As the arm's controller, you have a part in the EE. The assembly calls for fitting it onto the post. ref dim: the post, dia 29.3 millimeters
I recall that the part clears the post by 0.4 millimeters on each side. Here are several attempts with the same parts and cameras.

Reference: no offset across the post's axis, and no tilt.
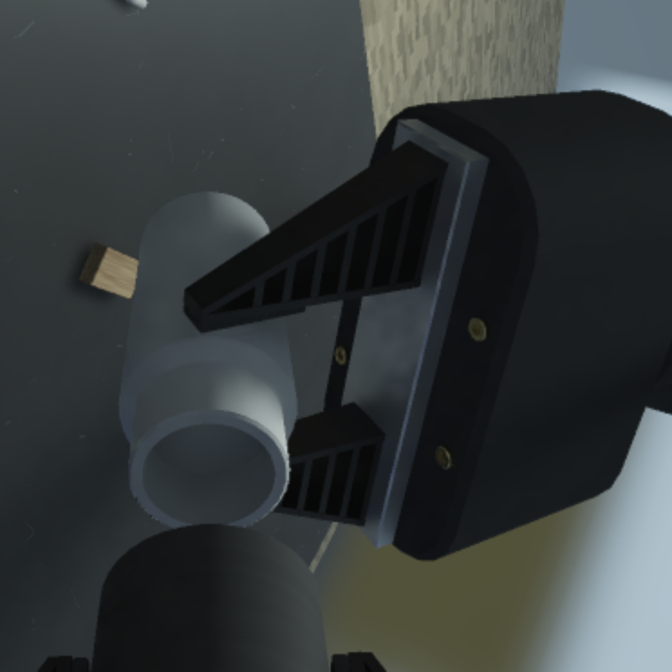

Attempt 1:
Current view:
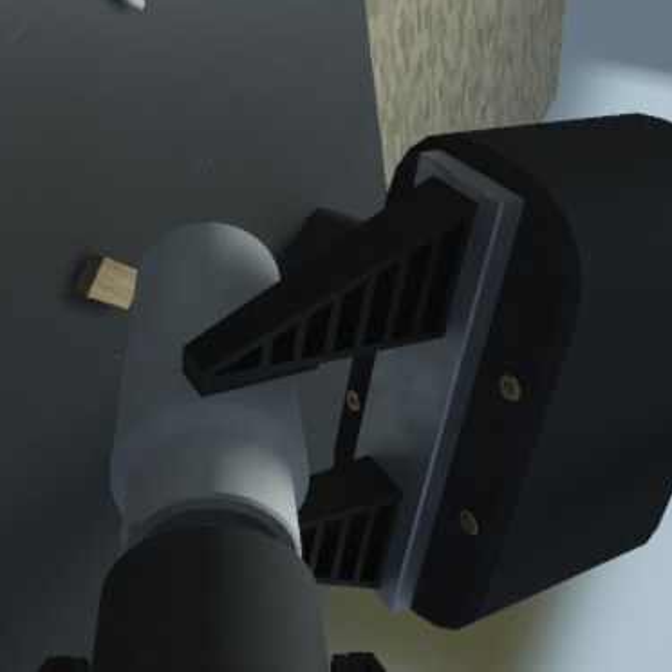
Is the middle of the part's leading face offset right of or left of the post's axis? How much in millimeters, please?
0 mm
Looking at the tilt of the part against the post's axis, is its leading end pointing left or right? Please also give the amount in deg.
left, 0.1 deg
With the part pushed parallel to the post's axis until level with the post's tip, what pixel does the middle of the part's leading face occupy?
(209, 564)

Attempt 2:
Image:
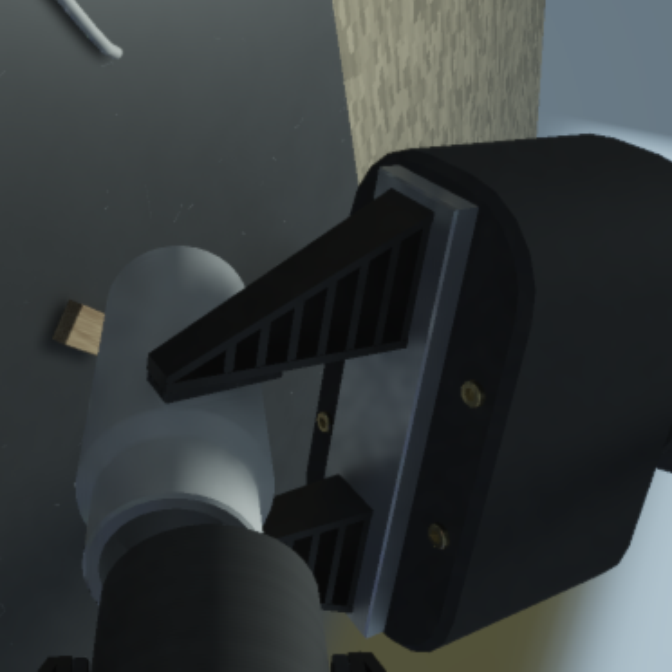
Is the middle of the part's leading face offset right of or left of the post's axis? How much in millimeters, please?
right, 5 mm
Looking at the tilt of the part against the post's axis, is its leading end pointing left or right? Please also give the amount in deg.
right, 1.2 deg
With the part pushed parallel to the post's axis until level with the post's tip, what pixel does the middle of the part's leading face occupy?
(208, 568)

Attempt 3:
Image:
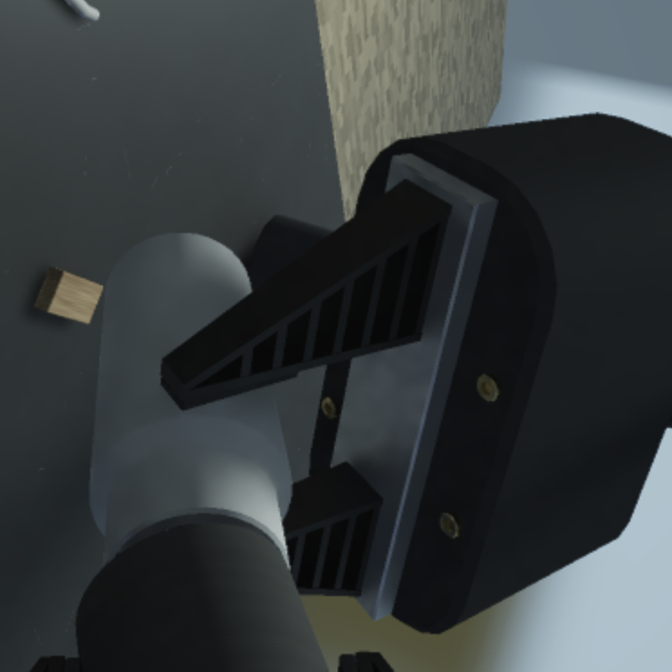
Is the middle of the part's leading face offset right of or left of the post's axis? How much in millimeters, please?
left, 2 mm
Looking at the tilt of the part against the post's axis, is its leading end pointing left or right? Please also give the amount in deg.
left, 9.4 deg
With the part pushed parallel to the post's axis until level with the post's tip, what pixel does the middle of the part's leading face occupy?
(184, 582)

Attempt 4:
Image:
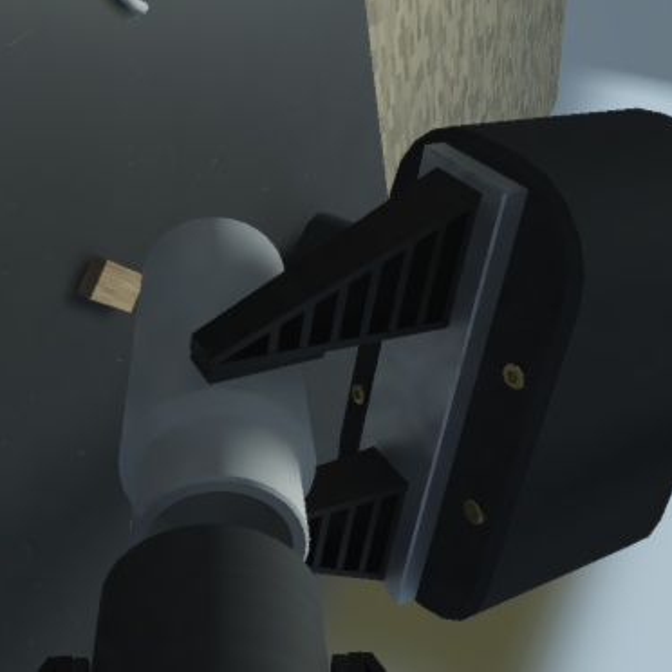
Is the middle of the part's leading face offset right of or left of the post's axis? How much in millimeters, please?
left, 2 mm
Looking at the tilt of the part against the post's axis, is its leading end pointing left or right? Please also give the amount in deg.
0.0 deg
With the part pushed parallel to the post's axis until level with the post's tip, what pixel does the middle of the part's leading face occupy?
(209, 553)

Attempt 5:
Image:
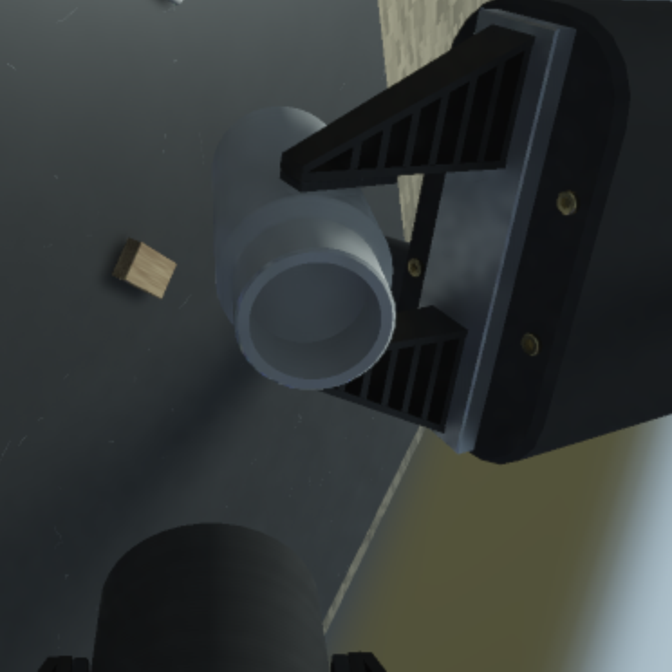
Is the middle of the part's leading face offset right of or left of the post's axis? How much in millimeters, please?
left, 22 mm
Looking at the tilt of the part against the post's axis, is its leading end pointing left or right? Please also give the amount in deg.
right, 0.1 deg
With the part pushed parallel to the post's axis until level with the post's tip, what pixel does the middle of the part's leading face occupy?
(208, 453)

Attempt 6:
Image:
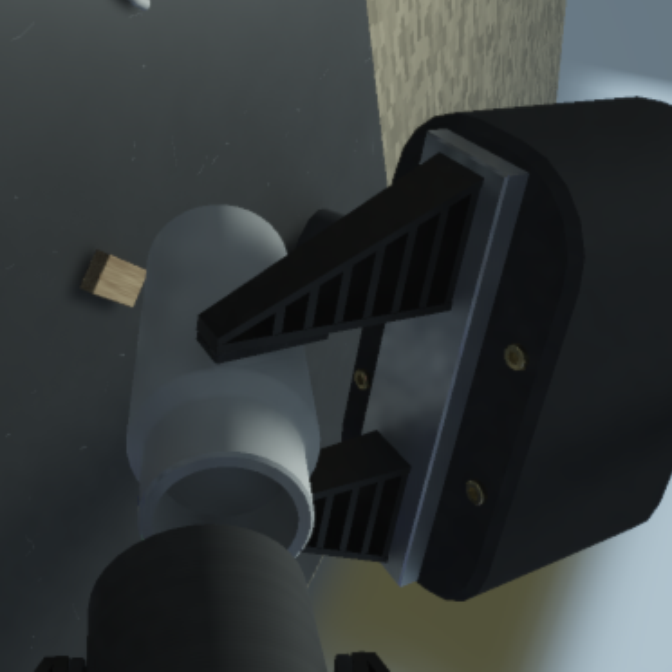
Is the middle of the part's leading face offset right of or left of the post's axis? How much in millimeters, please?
left, 4 mm
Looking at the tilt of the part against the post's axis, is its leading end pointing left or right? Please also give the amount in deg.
left, 5.4 deg
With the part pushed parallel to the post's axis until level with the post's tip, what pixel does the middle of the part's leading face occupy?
(199, 535)

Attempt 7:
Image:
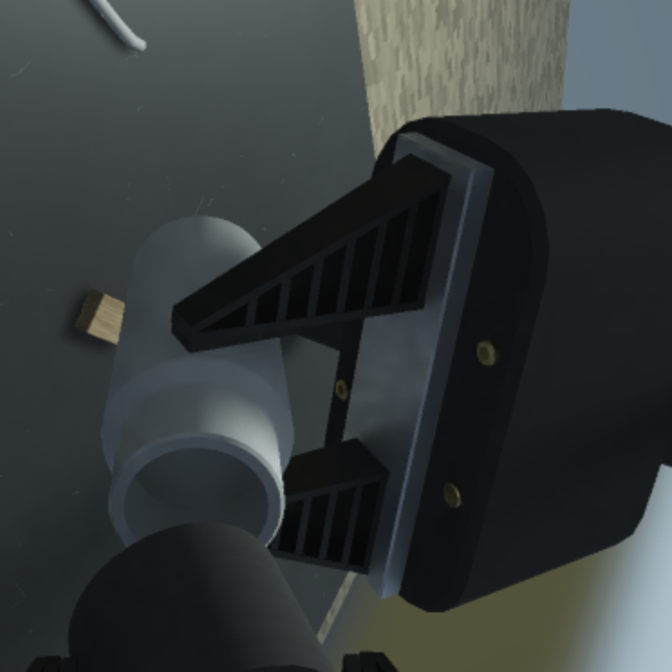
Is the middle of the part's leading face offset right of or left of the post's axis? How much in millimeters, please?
left, 3 mm
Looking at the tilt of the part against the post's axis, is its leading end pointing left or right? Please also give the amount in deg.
left, 18.9 deg
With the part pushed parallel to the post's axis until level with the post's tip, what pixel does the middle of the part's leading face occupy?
(179, 538)
